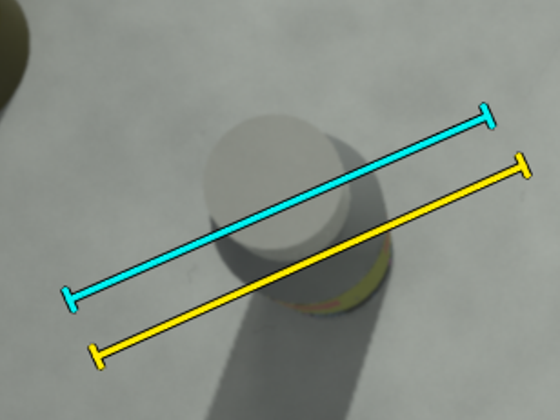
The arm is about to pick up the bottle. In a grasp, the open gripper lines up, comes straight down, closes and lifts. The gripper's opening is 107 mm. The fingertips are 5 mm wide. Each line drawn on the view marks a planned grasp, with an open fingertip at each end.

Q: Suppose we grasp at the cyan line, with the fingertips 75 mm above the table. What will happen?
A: It's held firmly, and lifts cleanly.
